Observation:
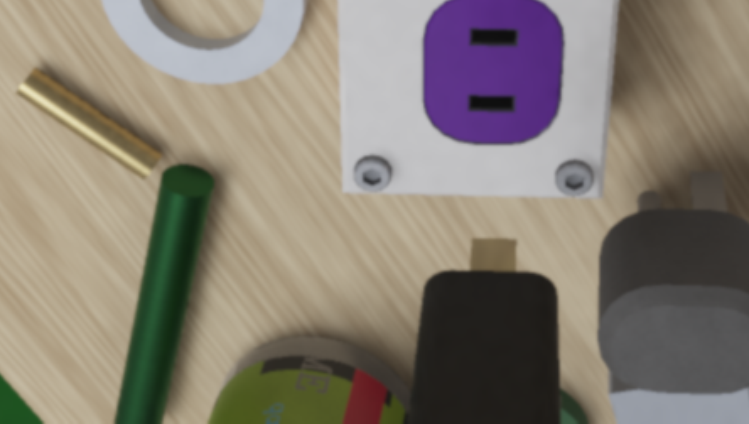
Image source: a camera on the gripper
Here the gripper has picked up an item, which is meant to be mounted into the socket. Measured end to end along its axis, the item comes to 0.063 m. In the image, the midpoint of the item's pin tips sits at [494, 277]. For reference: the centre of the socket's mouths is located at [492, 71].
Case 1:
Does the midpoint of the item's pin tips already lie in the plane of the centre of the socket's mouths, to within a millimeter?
No
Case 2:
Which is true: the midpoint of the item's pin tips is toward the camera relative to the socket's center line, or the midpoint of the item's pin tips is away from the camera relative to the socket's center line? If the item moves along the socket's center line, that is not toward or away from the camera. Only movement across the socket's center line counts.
Away
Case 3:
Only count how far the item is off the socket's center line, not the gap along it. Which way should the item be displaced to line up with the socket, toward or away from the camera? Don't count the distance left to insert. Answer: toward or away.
toward
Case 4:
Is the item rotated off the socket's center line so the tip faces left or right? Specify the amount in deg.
Right, 2 deg
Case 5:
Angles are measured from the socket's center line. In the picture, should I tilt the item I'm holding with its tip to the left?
Yes
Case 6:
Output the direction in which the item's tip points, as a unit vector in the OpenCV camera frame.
[0.04, -0.45, 0.89]
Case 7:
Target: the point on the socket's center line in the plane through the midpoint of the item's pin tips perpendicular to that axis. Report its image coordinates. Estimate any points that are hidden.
[494, 220]
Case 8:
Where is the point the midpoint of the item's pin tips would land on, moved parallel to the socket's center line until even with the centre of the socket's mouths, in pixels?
[492, 121]
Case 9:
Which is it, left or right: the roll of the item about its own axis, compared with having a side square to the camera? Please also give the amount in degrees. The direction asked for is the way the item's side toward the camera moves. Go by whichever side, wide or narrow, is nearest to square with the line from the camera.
Left, 2 deg
